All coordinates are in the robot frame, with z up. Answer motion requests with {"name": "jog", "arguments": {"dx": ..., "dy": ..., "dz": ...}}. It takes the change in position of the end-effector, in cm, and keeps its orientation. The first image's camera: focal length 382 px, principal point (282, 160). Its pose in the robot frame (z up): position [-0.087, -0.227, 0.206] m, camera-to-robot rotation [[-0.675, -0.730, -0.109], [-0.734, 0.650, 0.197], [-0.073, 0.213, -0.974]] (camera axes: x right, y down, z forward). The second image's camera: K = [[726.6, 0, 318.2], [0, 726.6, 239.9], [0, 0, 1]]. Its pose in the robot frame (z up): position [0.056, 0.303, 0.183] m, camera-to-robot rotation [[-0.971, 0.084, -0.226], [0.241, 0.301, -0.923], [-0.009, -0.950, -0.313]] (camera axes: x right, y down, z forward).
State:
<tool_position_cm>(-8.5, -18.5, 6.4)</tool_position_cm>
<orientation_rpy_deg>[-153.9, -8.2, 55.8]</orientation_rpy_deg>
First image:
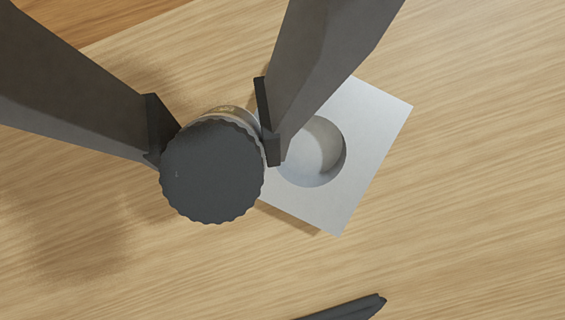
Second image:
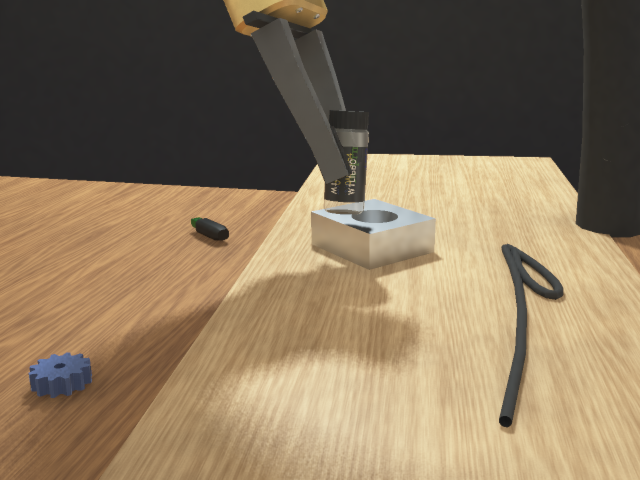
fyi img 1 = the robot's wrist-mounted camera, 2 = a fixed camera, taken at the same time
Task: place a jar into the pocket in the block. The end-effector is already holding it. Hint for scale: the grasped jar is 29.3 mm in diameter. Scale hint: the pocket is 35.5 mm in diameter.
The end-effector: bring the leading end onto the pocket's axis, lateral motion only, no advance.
{"name": "jog", "arguments": {"dx": -3.0, "dy": -2.0, "dz": 0.0}}
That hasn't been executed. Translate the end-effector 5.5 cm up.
{"name": "jog", "arguments": {"dx": 0.0, "dy": 0.0, "dz": 5.5}}
